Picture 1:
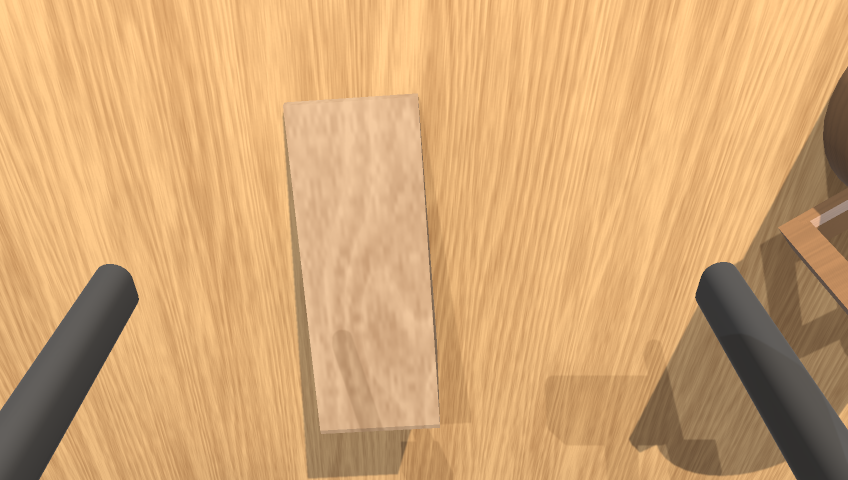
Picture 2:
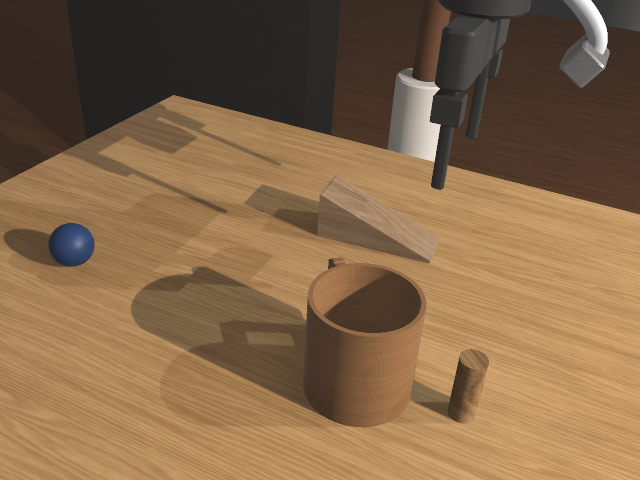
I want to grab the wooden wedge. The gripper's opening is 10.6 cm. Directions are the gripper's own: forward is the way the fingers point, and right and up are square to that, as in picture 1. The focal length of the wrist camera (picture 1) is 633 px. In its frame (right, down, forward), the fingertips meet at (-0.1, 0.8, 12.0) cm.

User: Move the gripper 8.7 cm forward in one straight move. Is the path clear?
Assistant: Yes

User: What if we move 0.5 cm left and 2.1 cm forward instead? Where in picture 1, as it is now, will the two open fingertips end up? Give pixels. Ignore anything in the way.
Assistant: (151, 220) and (638, 219)

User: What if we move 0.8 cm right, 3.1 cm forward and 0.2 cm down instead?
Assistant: (220, 205) and (678, 203)
